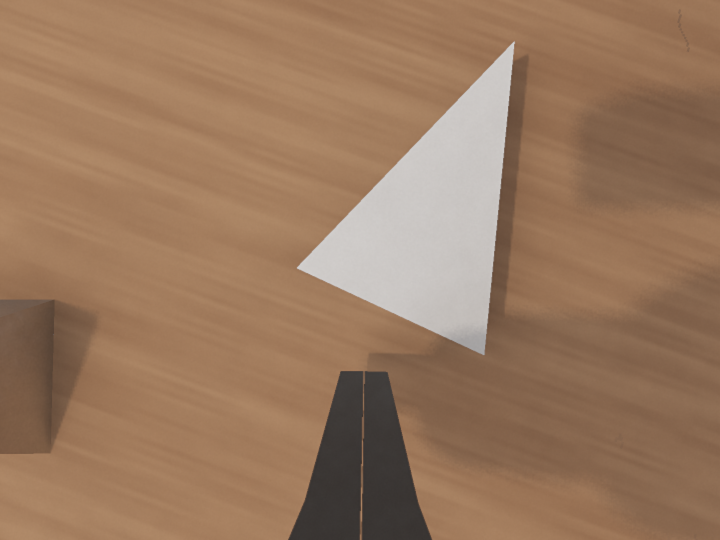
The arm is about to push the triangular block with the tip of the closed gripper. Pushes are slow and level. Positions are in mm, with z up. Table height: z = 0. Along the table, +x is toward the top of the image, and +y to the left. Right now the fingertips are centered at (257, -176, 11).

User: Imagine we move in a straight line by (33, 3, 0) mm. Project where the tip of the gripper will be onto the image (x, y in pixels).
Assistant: (353, 248)

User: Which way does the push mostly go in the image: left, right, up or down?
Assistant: up

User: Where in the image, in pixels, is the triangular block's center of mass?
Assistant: (428, 224)

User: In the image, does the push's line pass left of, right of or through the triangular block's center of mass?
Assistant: Left of it

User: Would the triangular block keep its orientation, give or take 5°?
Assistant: No.

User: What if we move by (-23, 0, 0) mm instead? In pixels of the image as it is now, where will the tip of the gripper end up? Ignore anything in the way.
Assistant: (363, 473)

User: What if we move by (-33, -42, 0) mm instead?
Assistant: (535, 516)
